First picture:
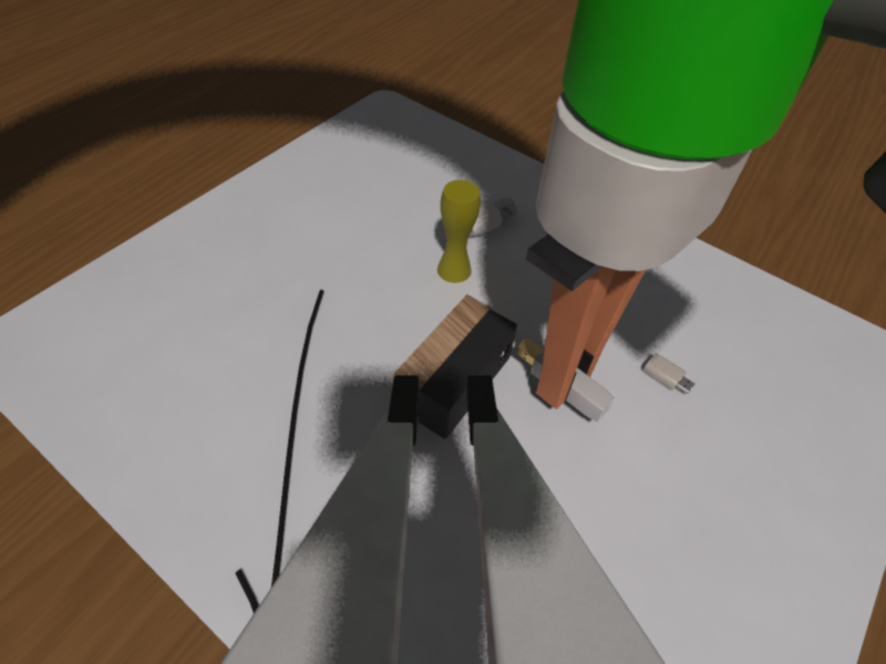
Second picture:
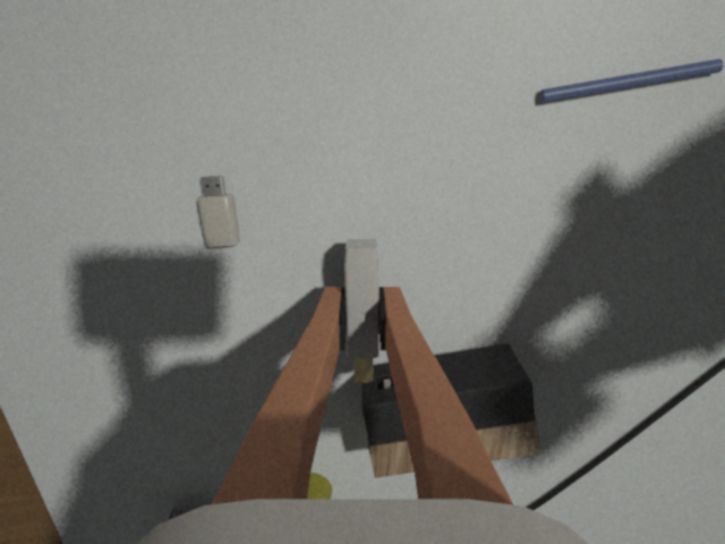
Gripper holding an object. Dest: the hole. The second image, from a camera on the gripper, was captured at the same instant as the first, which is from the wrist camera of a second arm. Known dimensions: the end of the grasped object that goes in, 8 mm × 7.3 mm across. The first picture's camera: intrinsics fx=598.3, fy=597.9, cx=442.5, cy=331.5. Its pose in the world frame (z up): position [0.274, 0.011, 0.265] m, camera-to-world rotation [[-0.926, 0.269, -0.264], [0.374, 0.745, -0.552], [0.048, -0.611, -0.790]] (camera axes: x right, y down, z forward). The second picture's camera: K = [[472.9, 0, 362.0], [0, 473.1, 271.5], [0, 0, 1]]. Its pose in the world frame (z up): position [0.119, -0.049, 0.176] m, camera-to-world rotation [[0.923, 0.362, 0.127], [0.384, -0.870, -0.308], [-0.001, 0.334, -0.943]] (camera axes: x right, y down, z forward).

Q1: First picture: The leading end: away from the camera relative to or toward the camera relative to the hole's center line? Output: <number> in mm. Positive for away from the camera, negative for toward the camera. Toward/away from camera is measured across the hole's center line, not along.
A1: 3
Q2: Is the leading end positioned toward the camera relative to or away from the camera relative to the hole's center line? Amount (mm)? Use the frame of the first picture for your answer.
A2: away, 3 mm
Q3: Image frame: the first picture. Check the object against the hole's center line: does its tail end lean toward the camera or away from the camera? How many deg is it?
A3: toward, 6 degrees
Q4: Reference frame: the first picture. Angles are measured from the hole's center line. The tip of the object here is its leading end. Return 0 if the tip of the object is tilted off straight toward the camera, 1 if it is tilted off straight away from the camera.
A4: 1
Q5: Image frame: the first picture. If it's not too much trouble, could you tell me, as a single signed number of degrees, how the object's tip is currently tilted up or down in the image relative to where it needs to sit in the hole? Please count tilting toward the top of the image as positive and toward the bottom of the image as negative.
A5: +8°
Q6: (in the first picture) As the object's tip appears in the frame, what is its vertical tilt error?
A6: Tip tilted up
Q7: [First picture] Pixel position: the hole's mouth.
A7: [504, 353]
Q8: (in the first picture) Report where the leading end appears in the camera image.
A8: [521, 345]
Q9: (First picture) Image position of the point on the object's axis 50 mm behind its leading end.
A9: [600, 405]
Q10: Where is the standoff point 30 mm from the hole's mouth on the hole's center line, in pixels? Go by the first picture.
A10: [555, 382]
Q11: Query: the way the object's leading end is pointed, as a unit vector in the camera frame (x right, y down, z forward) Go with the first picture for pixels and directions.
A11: [-0.71, -0.57, 0.40]
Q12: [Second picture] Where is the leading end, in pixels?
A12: [363, 377]
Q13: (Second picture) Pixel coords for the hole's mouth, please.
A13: [386, 382]
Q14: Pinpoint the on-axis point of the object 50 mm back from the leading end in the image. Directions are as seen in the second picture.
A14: [361, 253]
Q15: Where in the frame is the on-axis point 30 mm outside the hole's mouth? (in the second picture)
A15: [373, 313]
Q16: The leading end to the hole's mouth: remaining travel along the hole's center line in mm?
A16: 5 mm
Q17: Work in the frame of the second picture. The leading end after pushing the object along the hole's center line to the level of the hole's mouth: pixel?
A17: [366, 388]
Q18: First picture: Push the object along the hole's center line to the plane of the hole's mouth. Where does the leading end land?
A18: [513, 341]
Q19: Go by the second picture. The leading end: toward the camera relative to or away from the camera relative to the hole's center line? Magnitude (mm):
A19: toward, 1 mm
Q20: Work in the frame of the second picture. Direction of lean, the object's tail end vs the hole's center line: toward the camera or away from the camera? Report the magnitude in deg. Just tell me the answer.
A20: toward, 1 degree
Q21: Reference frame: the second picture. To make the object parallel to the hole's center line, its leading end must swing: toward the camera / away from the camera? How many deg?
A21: toward, 1 degree
